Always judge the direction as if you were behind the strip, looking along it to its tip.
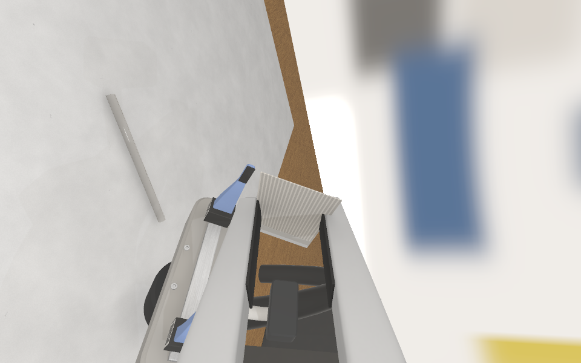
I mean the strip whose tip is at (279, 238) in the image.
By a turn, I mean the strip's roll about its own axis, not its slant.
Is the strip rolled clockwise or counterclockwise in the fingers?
Clockwise
